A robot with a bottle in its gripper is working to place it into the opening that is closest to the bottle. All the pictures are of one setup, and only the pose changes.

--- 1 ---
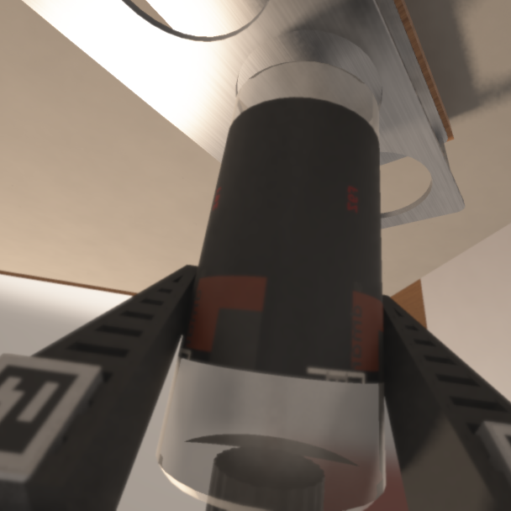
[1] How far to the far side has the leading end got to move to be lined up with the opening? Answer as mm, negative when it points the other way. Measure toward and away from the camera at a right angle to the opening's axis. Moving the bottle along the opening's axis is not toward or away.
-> -1
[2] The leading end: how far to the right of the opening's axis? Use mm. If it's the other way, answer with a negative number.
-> 0
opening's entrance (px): (306, 104)

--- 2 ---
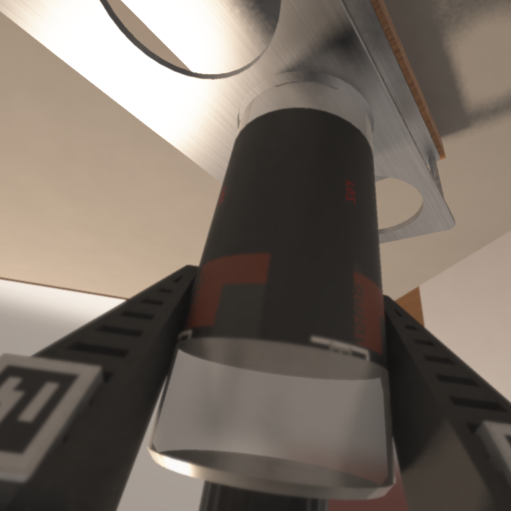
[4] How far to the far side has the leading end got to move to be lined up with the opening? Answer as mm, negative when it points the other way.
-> 0
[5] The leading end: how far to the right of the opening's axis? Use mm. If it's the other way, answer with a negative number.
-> 0
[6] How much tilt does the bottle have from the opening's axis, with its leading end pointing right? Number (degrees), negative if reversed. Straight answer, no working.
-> 0
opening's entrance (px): (303, 133)

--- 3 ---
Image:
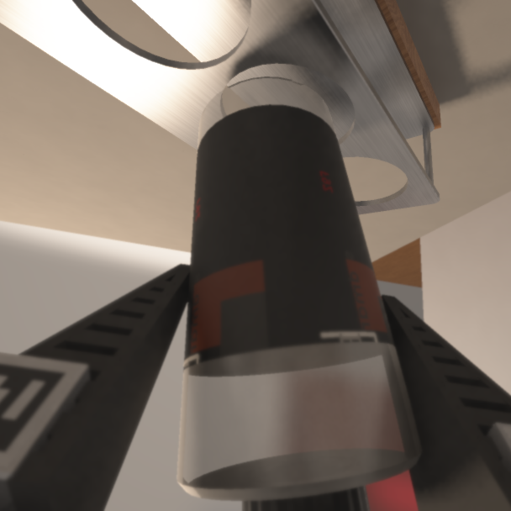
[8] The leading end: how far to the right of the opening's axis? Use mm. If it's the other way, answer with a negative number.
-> -8
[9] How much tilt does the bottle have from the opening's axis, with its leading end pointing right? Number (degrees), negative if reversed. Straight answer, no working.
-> -12
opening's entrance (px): (286, 119)

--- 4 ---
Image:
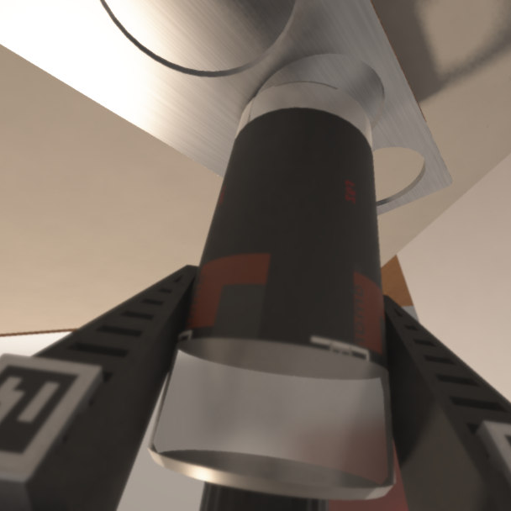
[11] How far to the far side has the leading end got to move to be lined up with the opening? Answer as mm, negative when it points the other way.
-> -1
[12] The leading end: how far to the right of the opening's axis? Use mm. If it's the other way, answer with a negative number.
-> -8
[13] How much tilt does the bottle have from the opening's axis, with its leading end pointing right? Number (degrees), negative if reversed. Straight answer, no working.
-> 12
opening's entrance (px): (317, 117)

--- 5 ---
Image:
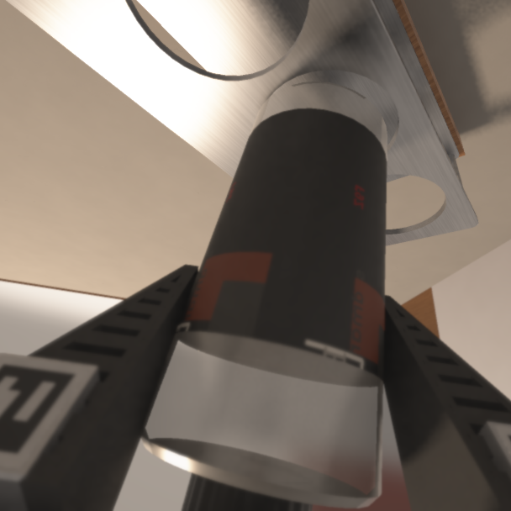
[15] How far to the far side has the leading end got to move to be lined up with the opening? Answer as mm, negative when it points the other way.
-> 0
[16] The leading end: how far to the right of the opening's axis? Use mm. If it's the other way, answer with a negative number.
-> -4
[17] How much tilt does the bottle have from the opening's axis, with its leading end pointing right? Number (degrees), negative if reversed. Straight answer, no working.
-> 5
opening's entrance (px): (326, 133)

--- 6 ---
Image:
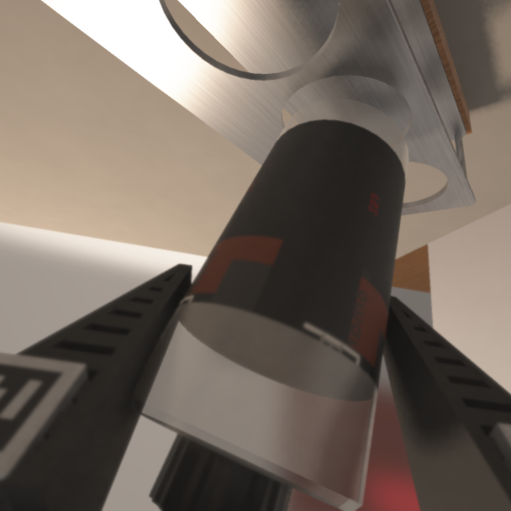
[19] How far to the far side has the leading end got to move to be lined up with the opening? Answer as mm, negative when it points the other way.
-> 0
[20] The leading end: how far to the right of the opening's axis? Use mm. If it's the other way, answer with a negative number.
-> 0
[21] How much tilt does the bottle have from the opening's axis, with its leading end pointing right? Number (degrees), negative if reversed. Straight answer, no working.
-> 10
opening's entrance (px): (343, 126)

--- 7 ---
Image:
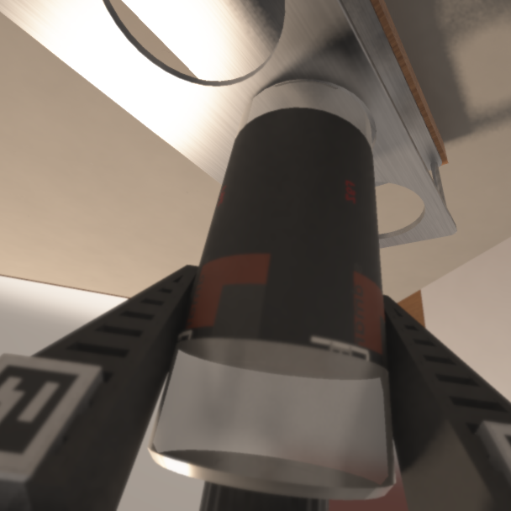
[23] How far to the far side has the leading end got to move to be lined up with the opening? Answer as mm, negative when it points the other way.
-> 2
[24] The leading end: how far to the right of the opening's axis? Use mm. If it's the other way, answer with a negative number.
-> -1
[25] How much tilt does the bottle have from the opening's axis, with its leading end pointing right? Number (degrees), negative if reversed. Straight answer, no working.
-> -1
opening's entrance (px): (306, 139)
